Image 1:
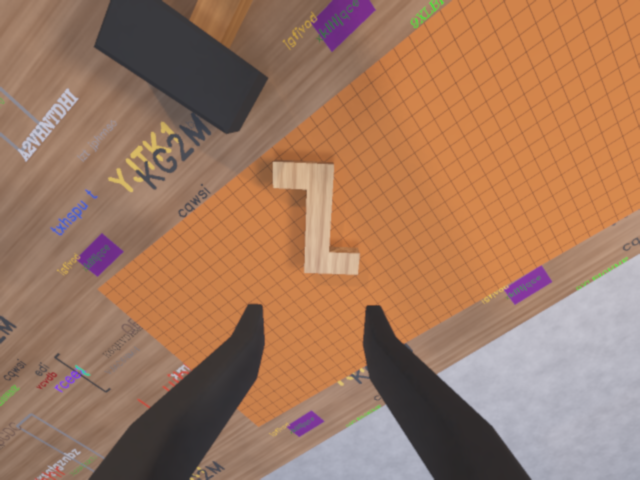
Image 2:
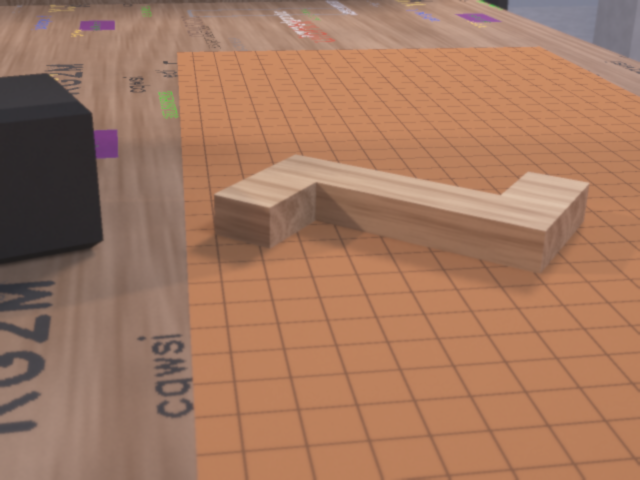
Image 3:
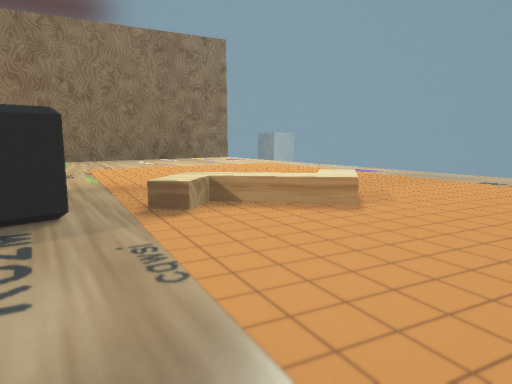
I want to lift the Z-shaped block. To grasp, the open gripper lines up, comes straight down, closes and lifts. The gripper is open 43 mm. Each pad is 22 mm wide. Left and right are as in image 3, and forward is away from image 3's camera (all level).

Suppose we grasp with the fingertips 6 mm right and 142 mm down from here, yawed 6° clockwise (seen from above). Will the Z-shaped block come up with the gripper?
Yes.
